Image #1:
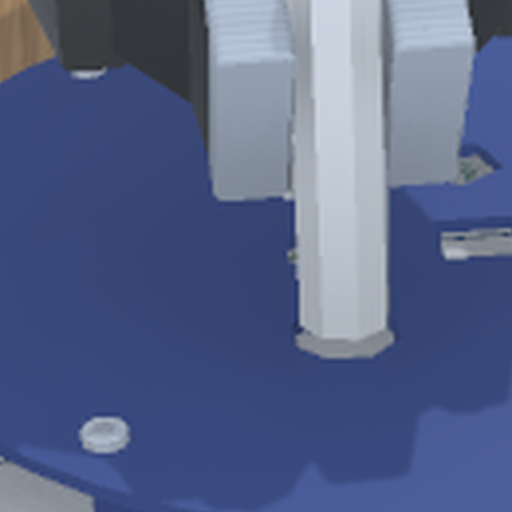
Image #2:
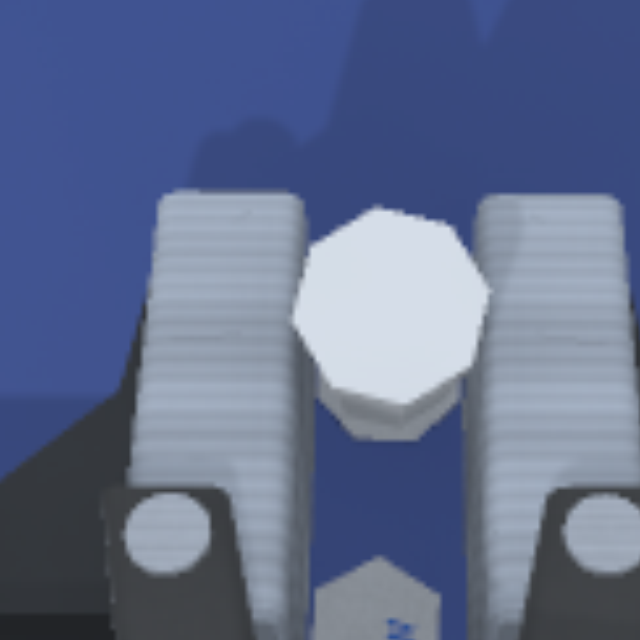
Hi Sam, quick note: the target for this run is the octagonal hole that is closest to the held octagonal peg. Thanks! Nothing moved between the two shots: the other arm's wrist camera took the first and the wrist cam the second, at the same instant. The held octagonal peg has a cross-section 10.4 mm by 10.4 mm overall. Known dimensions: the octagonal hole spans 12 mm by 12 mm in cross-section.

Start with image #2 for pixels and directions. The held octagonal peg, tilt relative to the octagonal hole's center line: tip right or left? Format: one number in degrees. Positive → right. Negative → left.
-0.1
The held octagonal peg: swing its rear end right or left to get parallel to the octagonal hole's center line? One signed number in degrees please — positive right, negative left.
-0.1
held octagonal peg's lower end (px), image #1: (345,317)
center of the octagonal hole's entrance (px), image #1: (345,331)
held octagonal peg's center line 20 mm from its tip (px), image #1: (340,168)
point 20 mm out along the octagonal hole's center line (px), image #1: (340,182)
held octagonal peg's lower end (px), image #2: (389,360)
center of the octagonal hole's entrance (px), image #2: (388,367)
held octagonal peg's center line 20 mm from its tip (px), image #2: (389,342)
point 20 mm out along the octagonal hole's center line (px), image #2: (388,350)
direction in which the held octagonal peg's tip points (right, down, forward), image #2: [-0.04, 0.16, 0.99]
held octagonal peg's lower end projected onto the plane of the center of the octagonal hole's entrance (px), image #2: (389,362)
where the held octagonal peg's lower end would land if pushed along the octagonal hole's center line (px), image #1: (345,333)
